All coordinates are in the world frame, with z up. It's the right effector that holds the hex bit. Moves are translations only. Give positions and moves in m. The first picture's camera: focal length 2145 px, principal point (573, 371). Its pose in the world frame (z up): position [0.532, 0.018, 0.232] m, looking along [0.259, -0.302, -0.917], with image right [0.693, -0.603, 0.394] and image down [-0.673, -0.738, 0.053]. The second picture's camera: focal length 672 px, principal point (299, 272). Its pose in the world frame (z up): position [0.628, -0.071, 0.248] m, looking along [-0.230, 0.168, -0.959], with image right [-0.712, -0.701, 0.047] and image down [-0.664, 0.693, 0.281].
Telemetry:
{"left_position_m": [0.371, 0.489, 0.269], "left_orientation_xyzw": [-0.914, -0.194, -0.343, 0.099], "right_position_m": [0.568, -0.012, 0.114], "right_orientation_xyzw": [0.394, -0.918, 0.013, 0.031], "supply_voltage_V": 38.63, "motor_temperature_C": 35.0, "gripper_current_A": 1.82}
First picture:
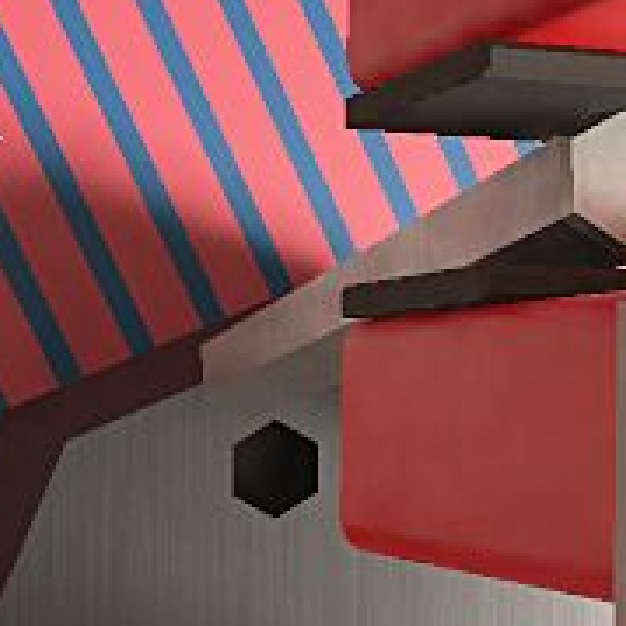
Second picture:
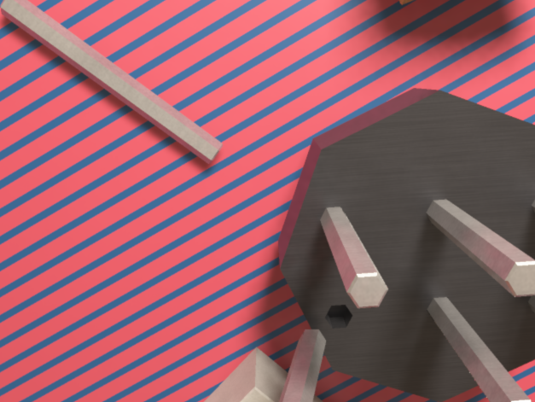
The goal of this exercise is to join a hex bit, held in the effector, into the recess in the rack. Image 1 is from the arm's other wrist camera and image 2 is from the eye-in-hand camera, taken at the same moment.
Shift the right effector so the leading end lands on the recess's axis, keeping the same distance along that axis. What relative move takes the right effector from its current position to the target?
[-0.003, -0.010, 0.000]
